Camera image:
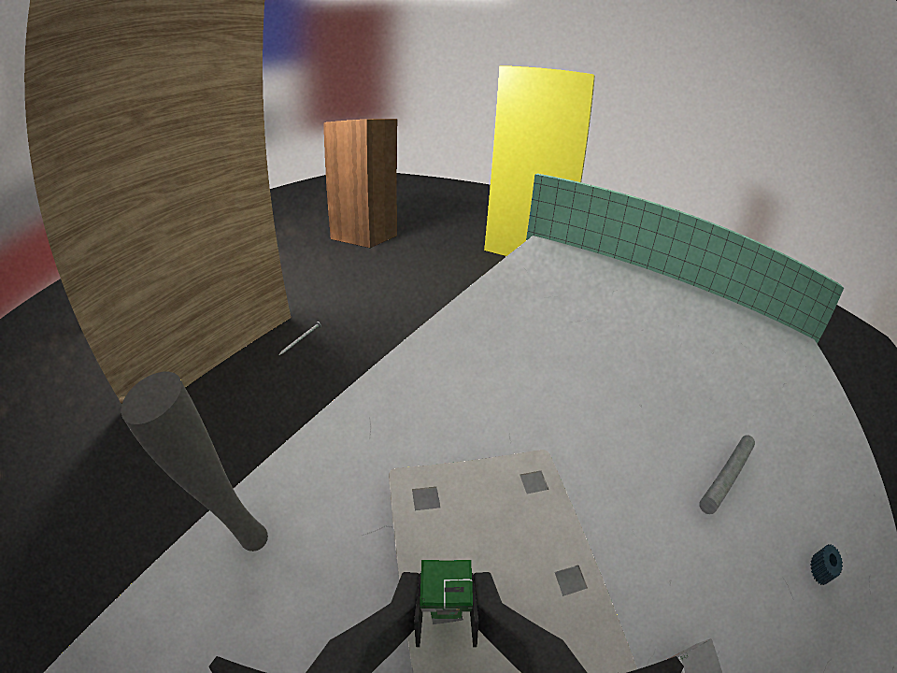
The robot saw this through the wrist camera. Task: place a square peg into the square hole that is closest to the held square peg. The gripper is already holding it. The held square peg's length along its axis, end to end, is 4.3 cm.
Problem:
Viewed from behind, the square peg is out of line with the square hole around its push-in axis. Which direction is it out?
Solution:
Clockwise

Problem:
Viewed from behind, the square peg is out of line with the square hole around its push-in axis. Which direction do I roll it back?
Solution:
Counterclockwise

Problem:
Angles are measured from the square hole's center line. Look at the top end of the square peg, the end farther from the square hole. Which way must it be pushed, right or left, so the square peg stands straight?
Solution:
Right

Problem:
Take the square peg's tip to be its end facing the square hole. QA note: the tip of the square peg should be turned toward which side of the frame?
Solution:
Left
